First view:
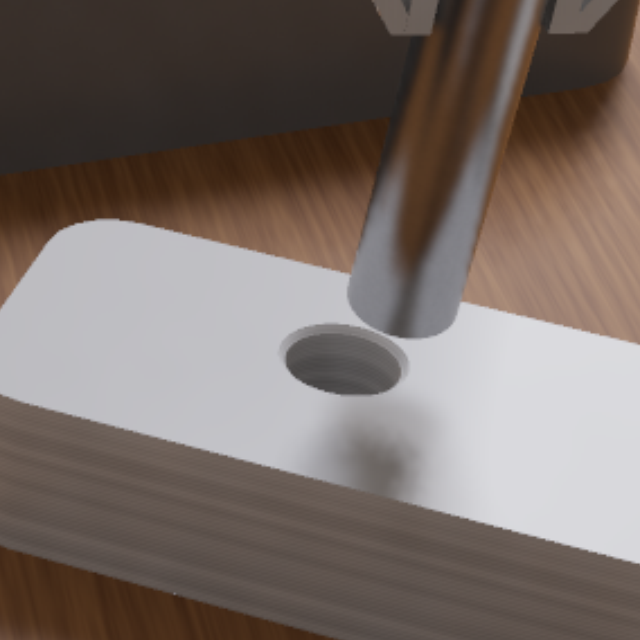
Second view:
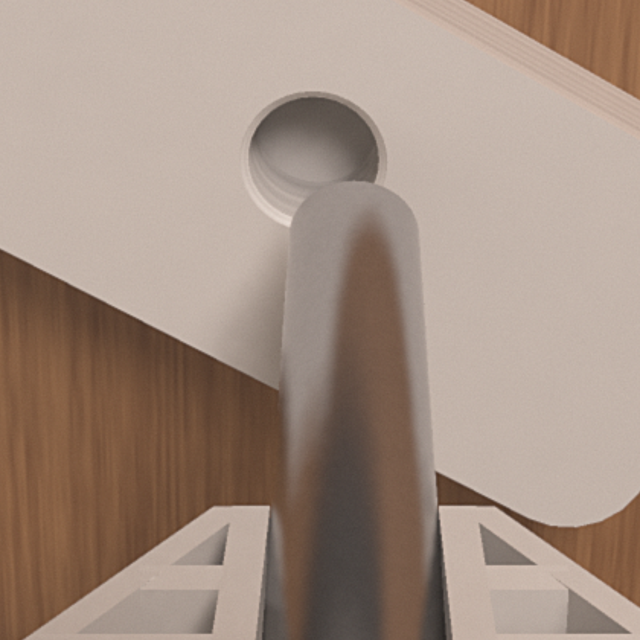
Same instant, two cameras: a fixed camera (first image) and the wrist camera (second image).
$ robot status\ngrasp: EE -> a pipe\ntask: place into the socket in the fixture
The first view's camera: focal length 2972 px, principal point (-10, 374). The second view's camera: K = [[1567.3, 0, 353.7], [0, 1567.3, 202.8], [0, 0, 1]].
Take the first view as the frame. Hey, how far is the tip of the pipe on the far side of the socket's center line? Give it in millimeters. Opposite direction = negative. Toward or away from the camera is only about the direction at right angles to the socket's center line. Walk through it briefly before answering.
The first view: leading end at (402, 300), socket at (344, 359)
The second view: leading end at (354, 237), socket at (313, 162)
Let g be the gap along the axis, d the offset away from the first view's camera, and s the offset to the right in the first view
s ≈ 5.9 mm
In the first view it looks 8.1 mm out along the axis: 0.84 g + 0.54 d = 8.1
In the second view it looks 7.3 mm out along the axis: 0.33 g - 0.92 d + 0.23 s = 7.3
Solving: g = 11.2 mm, d = -2.4 mm
Answer: -2.4
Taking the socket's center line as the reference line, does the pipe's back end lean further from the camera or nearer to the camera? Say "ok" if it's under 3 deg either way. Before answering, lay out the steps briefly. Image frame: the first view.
If it were straight, the pipe would be seen about 59° from end-on
It's seen about 49° from end-on
Its back end leans 59 - 49 = 10° nearer to the camera, so its leading end points further from the camera
Answer: nearer
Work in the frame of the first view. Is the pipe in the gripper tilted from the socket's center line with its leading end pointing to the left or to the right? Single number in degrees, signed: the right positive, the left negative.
-4
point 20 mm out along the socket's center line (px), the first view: (365, 221)
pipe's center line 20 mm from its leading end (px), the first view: (436, 175)
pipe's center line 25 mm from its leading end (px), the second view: (354, 383)
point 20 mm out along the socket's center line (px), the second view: (306, 228)
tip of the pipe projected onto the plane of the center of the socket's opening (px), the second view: (355, 199)
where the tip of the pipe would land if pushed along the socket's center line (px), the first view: (389, 377)
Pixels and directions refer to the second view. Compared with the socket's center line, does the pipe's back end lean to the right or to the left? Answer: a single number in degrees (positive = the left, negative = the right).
-1
